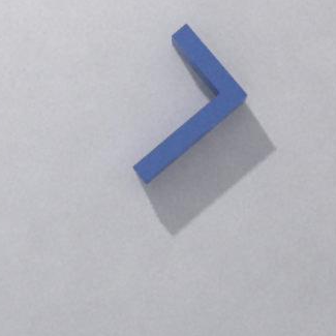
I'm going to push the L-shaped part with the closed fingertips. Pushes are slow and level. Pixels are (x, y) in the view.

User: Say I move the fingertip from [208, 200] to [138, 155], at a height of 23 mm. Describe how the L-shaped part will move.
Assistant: It slides, and turns clockwise by about 20° (seen from above).
